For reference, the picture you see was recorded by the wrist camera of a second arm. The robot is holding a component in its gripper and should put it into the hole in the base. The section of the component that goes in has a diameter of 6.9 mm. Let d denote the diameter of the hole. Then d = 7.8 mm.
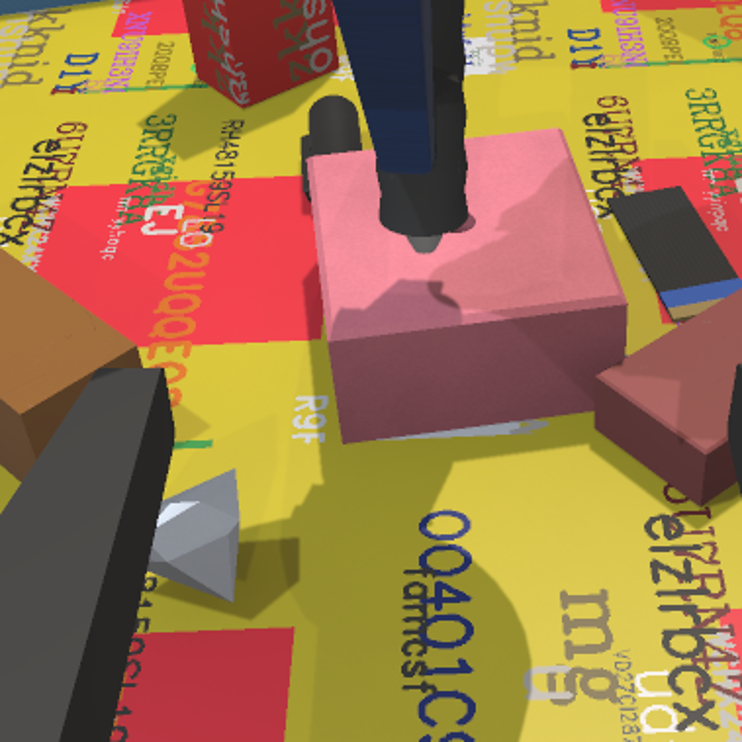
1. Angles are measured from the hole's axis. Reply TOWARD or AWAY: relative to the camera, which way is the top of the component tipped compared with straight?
AWAY

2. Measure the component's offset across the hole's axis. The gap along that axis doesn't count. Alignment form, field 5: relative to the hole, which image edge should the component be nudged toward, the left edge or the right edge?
Right edge

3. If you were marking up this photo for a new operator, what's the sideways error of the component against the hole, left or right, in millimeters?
Left, 6.9 mm

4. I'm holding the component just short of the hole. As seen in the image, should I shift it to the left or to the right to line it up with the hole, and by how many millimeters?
To the right, 6.9 mm

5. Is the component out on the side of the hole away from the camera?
No

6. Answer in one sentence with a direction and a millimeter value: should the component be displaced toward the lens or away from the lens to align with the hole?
It should be displaced 25.5 mm away from the lens.
